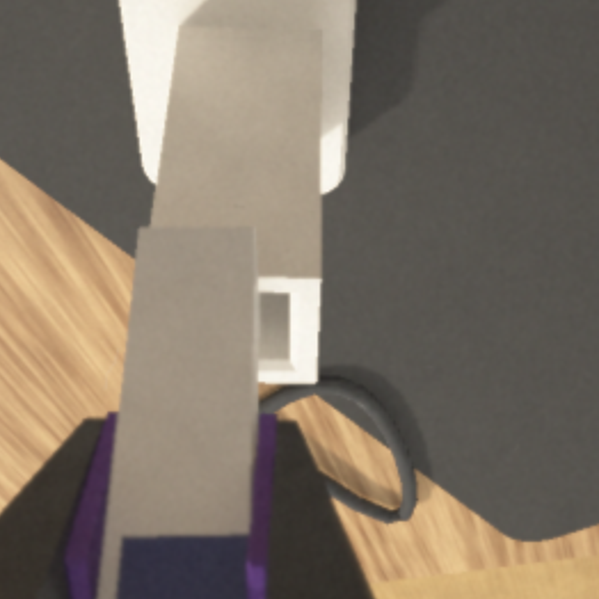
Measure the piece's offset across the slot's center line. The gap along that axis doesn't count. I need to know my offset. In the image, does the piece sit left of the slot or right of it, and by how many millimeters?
Left of it, 5 mm
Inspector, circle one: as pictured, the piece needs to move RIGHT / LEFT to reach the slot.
Right
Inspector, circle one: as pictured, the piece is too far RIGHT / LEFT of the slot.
Left
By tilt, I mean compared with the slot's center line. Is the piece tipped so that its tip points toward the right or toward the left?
Its tip points toward the left.
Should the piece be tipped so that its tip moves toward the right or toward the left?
Its tip should move toward the right.
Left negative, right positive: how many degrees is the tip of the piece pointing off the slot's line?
-2°
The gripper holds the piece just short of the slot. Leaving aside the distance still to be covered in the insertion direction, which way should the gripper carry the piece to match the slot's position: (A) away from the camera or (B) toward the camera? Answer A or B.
A
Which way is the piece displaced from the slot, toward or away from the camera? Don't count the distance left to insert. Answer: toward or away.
toward
